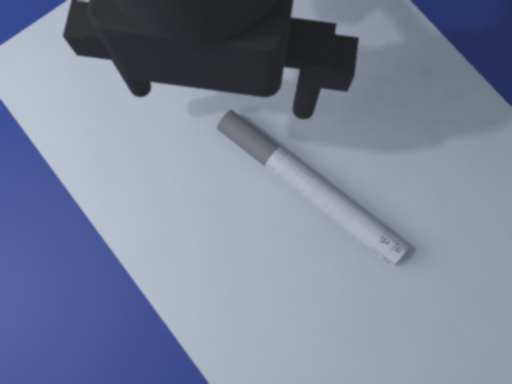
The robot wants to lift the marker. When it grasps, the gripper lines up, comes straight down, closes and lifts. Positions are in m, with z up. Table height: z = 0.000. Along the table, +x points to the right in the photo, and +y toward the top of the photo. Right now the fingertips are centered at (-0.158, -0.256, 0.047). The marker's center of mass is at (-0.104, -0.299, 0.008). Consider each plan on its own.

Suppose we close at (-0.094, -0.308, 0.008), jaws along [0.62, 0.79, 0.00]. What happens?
It's held firmly, and lifts cleanly.

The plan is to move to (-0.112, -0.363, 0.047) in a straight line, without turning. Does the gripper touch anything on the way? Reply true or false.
false

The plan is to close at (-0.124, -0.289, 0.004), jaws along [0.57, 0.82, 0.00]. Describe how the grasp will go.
It's held firmly, and lifts cleanly.

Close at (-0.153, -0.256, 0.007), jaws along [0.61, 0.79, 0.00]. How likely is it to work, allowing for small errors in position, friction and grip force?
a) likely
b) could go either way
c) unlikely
a
